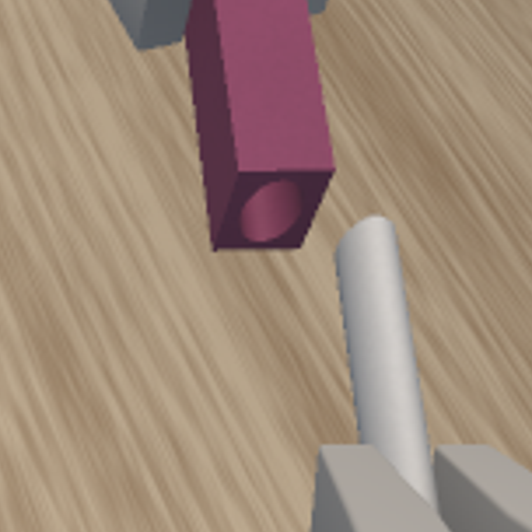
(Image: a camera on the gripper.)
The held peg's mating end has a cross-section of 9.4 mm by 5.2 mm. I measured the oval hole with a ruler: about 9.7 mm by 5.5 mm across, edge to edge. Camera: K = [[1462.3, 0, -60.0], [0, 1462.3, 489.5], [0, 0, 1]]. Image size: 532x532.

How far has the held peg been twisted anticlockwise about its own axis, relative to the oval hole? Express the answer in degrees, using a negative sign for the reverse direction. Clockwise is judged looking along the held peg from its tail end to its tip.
0

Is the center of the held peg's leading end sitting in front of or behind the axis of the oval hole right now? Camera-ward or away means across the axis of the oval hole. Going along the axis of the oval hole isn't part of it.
Behind

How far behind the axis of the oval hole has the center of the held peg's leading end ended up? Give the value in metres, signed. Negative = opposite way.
0.0076

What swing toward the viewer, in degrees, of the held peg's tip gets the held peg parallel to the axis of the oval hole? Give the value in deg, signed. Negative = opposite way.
2

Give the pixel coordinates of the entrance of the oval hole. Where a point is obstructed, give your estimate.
x=271, y=212

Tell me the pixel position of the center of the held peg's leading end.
x=363, y=240

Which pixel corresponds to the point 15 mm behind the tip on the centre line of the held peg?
x=384, y=380

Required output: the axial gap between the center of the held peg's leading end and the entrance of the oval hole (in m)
0.0002 m

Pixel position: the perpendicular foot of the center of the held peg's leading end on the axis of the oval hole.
x=271, y=214

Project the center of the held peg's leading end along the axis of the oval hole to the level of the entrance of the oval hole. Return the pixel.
x=363, y=238

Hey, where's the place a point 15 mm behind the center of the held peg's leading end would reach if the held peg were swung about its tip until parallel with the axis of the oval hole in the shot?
x=388, y=381
